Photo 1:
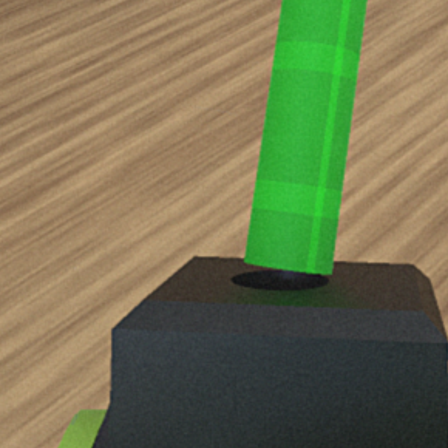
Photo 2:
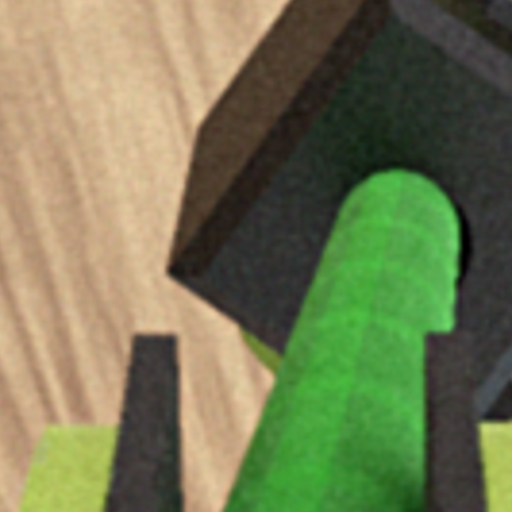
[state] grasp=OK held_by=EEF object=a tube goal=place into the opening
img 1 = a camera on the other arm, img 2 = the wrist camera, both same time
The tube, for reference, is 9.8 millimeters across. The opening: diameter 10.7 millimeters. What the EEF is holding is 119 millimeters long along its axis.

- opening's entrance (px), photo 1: (280,279)
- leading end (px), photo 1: (287,267)
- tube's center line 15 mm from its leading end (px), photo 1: (306,133)
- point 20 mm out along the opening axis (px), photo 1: (284,95)
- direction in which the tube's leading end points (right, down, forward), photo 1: [-0.14, 0.98, -0.15]
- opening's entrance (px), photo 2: (407,246)
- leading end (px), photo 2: (397,233)
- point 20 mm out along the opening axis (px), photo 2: (415,346)
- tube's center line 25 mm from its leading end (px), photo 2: (382,298)
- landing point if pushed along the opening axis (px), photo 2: (397,229)
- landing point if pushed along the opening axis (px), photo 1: (287,277)
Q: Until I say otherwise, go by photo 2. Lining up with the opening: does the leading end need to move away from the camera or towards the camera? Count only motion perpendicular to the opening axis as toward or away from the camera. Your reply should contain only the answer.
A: away
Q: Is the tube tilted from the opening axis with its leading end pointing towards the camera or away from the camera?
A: away
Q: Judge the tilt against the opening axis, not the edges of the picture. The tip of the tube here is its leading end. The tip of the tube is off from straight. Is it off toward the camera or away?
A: away
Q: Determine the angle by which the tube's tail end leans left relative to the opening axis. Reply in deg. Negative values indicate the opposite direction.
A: 3
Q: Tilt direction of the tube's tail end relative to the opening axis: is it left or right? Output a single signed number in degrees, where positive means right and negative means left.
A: -3
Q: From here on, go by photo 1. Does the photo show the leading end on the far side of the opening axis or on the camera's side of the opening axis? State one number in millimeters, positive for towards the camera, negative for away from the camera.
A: -1.4
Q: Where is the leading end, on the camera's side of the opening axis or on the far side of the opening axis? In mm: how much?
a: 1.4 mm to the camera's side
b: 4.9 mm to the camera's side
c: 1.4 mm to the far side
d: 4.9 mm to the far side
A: c
